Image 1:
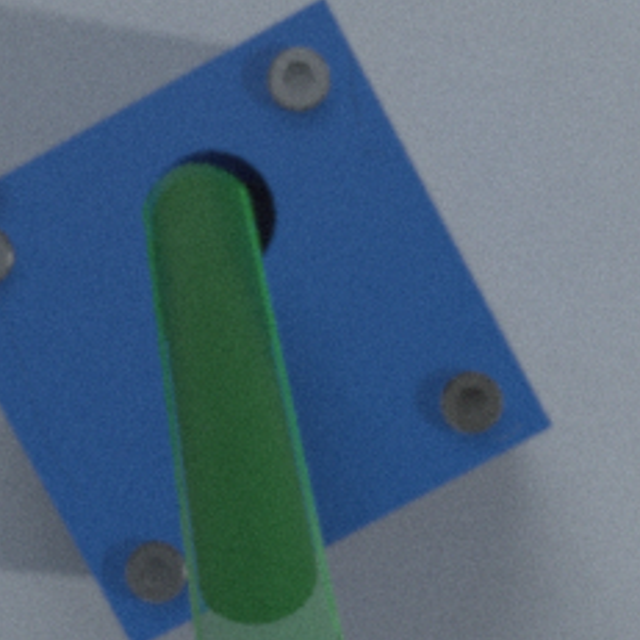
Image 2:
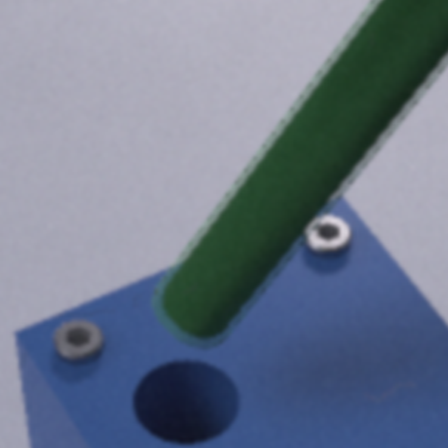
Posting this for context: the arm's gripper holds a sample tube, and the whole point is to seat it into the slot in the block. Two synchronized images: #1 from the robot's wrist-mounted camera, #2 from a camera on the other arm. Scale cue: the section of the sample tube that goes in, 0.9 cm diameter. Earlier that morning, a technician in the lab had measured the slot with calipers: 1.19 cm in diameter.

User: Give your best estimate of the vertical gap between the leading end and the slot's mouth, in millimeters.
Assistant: 14.3 mm
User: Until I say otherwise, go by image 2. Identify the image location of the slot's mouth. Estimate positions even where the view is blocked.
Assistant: [186, 401]
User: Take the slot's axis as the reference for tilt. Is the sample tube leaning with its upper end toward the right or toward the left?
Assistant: Its upper end is leaning toward the right.
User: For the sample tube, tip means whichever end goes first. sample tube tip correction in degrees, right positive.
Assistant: 31
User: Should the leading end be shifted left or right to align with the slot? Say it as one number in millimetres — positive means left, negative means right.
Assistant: 0.1
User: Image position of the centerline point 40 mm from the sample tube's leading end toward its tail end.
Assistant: [417, 22]
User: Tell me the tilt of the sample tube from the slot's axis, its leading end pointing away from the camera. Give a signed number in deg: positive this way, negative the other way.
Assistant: -10
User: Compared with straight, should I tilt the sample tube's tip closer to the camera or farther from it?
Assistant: Farther from the camera.
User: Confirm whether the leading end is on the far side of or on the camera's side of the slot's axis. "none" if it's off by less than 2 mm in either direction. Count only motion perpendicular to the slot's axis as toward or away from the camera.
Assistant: none
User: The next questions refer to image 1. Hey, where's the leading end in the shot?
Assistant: [195, 208]
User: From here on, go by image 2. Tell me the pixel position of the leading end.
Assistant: [186, 319]
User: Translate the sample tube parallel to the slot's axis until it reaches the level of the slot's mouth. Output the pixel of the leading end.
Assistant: [186, 403]
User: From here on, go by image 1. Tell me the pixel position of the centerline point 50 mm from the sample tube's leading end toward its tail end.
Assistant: [259, 584]
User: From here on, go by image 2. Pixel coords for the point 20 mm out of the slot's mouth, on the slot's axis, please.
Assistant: [185, 281]
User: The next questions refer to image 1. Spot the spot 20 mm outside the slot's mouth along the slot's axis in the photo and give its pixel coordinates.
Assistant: [192, 203]
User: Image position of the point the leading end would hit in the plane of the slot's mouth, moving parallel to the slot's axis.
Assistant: [208, 217]
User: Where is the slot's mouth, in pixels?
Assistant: [211, 216]
